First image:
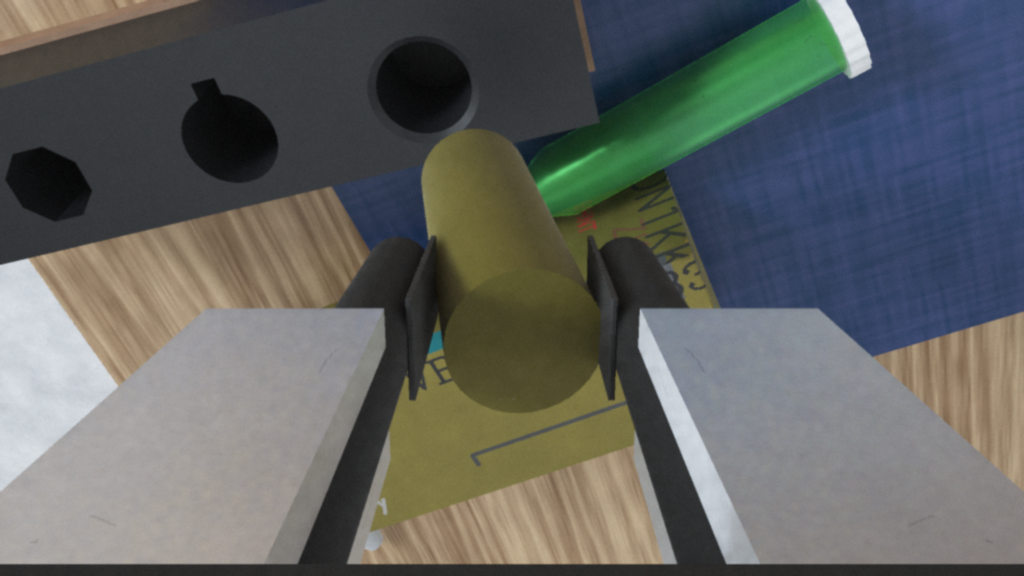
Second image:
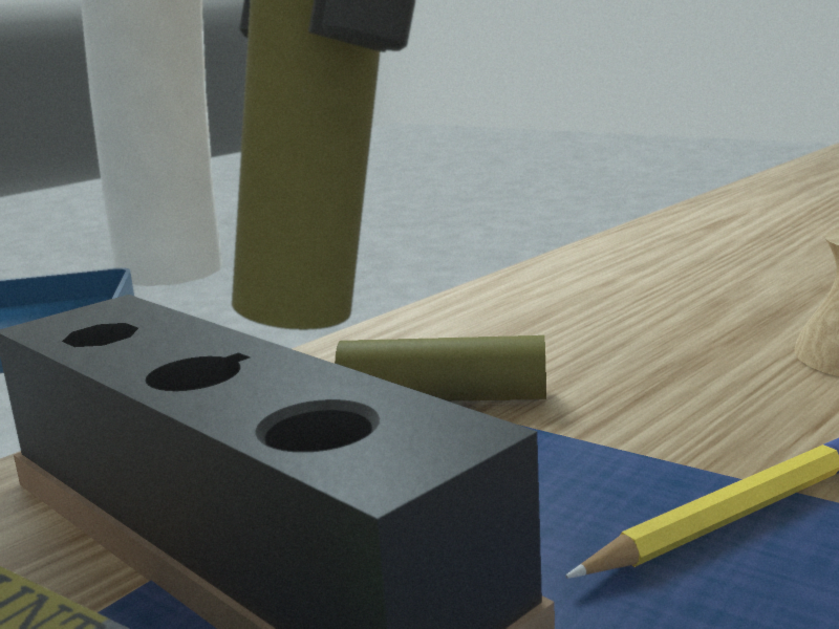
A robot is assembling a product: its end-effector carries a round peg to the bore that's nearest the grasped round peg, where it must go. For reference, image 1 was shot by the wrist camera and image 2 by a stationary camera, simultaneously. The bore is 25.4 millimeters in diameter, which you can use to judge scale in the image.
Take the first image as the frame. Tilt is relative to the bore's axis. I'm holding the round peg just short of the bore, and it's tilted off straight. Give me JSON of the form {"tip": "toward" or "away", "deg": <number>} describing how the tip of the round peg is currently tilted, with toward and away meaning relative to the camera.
{"tip": "away", "deg": 10}
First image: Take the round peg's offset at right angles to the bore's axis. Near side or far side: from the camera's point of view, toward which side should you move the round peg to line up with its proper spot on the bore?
Near side
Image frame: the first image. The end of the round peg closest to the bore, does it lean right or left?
It leans left.
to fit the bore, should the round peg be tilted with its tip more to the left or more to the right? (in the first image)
right
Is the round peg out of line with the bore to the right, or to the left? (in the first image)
right
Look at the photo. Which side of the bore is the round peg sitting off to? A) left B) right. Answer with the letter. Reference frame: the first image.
B
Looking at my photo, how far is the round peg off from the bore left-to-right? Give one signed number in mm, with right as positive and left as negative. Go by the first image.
+15.8 mm
